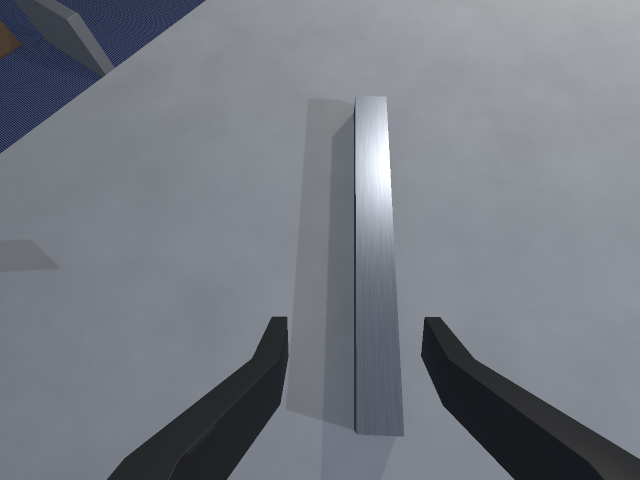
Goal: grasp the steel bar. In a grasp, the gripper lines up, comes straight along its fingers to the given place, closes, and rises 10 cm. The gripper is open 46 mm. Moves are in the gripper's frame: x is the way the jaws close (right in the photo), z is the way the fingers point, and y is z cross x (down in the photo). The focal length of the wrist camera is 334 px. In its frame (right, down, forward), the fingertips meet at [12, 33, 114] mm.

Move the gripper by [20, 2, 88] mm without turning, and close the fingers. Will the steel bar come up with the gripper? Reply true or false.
false

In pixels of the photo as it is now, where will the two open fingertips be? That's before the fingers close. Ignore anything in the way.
[337, 256] and [415, 256]

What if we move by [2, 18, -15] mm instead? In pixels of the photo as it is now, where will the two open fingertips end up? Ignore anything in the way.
[291, 414] and [437, 415]

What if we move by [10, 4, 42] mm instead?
[318, 294] and [417, 294]

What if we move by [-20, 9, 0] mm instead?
[232, 359] and [363, 360]

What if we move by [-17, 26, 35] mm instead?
[261, 342] and [359, 343]
